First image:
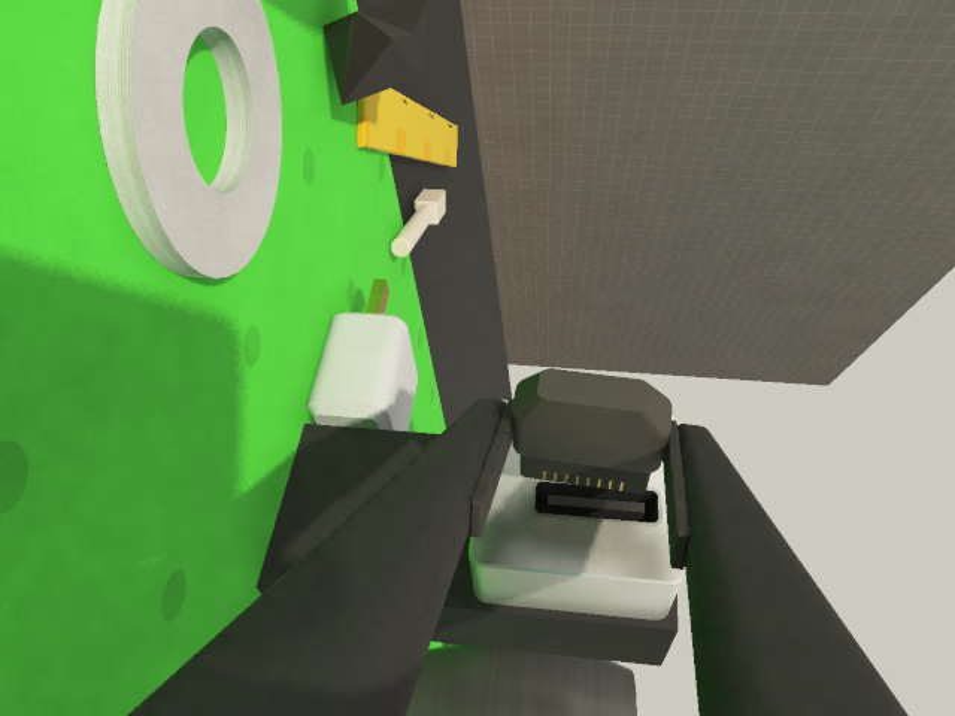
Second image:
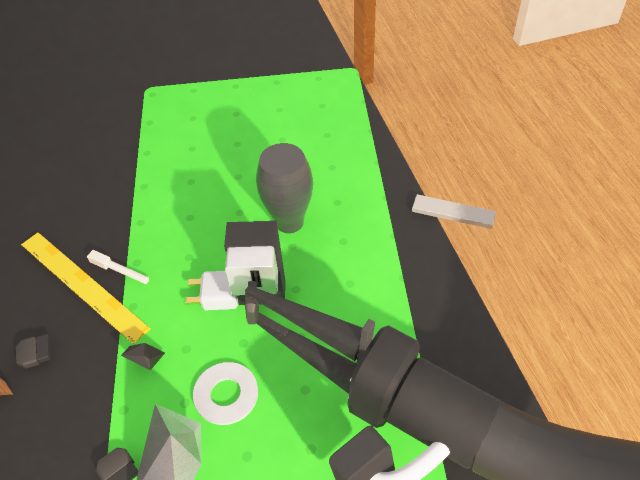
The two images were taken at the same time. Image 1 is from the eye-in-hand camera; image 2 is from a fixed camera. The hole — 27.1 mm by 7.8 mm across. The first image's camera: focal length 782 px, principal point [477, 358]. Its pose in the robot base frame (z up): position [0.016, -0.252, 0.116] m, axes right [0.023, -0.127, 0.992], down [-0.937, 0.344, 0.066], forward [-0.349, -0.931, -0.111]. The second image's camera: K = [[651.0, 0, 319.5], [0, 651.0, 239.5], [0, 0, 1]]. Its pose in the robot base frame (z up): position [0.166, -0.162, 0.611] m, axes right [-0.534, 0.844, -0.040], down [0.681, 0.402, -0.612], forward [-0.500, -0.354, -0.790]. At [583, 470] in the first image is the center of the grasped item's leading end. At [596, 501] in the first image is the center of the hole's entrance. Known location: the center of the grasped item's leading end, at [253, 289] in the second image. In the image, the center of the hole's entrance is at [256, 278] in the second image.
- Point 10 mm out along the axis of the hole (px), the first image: [599, 480]

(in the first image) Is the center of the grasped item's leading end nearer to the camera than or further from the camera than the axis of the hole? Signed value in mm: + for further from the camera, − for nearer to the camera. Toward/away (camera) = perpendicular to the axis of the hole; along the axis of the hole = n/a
+2.3

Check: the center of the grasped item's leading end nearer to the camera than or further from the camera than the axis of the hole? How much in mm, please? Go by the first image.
Further, 2.3 mm
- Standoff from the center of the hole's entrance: 9.1 mm
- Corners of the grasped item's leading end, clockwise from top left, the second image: [247, 281], [256, 281], [258, 297], [249, 297]
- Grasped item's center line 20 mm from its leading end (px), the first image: [590, 420]
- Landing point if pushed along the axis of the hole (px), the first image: [581, 490]
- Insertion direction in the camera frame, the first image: [0.05, 0.60, 0.80]
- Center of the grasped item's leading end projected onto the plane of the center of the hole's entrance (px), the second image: [253, 281]
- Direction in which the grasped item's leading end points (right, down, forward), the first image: [0.05, 0.60, 0.80]
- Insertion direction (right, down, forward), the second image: [-0.01, -0.79, 0.61]
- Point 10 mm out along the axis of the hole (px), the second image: [255, 288]
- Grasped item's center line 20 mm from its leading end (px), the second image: [251, 308]

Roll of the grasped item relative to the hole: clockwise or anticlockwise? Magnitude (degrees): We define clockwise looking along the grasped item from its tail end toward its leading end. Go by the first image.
Clockwise, 4°

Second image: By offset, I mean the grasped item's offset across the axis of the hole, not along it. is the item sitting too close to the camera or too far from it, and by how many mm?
too far from the camera, 3.7 mm

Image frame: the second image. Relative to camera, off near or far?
Far

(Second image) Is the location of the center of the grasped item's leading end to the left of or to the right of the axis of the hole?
Left

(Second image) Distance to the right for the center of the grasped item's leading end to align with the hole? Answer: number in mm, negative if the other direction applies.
+2.1
